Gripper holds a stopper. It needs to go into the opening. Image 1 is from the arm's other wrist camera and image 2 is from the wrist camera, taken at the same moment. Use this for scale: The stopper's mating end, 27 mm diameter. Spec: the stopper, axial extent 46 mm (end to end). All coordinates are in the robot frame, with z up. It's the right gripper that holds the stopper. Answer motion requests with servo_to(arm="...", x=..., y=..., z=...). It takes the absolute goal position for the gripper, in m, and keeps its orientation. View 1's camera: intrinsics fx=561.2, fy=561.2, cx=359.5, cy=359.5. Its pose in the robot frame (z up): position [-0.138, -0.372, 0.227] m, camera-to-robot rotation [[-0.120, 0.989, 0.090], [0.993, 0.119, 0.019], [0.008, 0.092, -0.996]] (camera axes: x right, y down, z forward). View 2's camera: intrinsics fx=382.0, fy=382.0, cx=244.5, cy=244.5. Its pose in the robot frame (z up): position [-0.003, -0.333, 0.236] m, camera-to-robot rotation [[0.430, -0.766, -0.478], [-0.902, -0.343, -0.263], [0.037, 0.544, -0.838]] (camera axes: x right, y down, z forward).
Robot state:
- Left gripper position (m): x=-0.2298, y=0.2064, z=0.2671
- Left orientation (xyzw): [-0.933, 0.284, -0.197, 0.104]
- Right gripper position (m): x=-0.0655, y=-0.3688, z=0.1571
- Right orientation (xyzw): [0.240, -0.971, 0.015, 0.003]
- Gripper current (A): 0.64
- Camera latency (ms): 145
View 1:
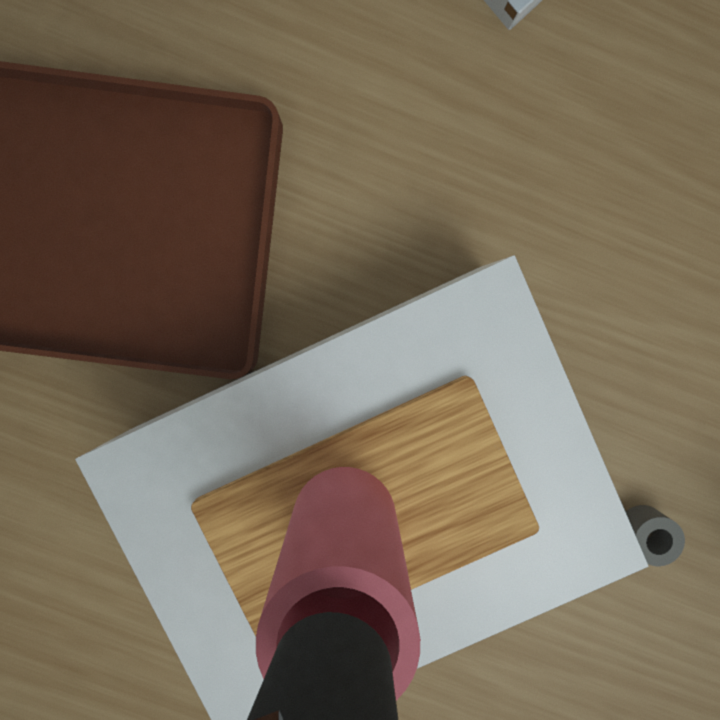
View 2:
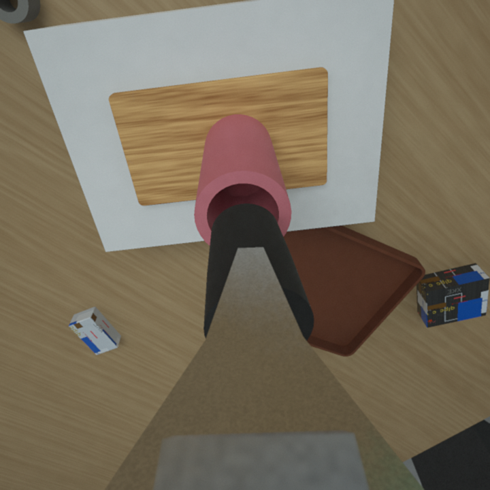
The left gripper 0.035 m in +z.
servo_to(arm="left", x=-0.2298, y=0.2064, z=0.3021)
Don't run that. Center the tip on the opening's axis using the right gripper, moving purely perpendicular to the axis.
servo_to(arm="right", x=-0.0643, y=-0.3678, z=0.1571)
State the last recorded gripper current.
0.64 A
